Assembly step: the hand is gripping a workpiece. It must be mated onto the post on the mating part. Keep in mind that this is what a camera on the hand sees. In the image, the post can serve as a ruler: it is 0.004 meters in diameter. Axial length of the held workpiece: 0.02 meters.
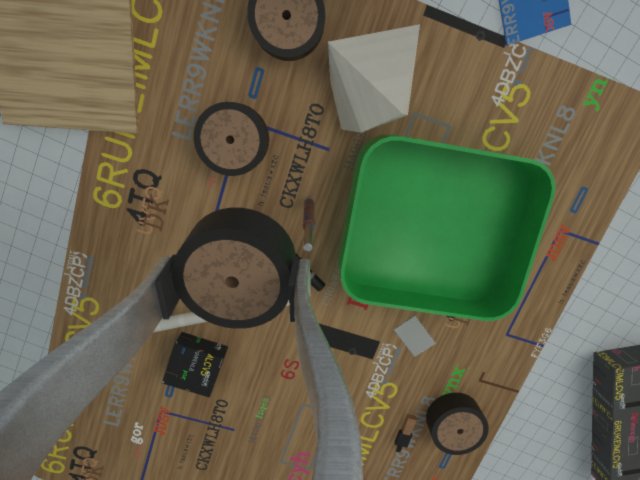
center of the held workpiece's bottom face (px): [242, 256]
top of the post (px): [307, 247]
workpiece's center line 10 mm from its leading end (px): [237, 268]
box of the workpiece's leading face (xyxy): [187, 207, 296, 299]
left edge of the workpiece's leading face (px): [188, 242]
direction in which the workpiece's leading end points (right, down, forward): [0.02, -0.48, 0.88]
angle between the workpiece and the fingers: 0 degrees
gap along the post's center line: 0.0134 m
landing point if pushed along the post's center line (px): [246, 246]
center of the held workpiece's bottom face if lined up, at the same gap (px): [307, 257]

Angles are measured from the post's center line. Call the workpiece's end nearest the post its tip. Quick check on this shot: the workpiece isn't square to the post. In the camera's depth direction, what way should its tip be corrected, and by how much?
Away from the camera, 13°

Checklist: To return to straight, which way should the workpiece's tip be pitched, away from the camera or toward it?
The tip should be pitched 13° away from the camera.

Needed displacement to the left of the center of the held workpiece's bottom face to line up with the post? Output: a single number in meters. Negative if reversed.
-0.0268

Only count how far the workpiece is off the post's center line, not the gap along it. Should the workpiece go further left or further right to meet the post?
right
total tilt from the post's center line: 13 degrees
